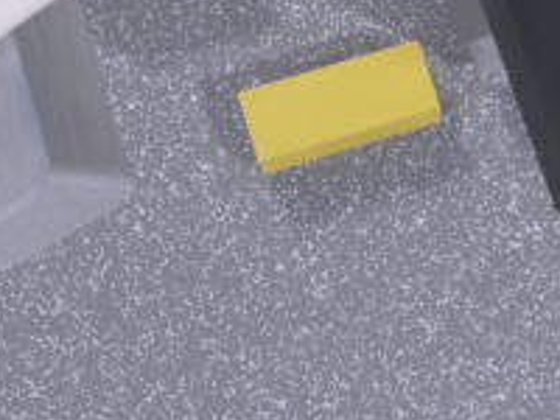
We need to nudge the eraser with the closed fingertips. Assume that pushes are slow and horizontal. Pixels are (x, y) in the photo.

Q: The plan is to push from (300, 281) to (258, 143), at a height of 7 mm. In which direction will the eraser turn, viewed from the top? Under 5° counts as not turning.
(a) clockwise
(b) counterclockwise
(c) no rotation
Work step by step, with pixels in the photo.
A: In the photo, it goes mostly up.
The center of mass is at (340, 107).
The push's line passes left of the center of mass.
Pushing up, left of the center of mass, turns it clockwise.
Answer: a
